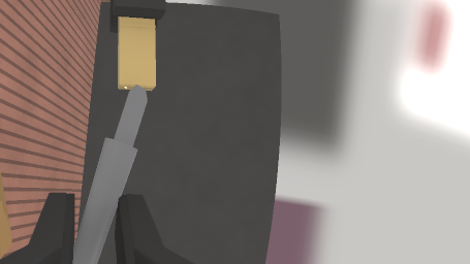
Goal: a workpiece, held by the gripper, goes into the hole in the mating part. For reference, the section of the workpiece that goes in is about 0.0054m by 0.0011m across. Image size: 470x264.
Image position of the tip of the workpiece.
(140,86)
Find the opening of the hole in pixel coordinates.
(136,88)
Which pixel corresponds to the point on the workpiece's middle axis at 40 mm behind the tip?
(86,254)
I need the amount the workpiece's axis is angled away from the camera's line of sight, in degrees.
74°
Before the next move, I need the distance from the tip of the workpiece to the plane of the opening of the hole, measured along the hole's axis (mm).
0.5 mm
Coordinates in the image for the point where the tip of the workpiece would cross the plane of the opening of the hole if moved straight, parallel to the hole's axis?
(140,84)
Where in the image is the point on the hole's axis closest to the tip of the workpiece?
(136,90)
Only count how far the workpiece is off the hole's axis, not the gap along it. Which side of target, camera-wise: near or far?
Near.
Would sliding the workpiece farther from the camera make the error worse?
No
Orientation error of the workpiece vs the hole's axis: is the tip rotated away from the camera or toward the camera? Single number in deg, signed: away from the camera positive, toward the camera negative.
+3
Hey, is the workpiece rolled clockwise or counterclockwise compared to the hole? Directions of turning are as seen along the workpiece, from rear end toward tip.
clockwise
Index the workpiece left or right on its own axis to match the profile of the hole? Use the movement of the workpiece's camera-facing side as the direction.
left
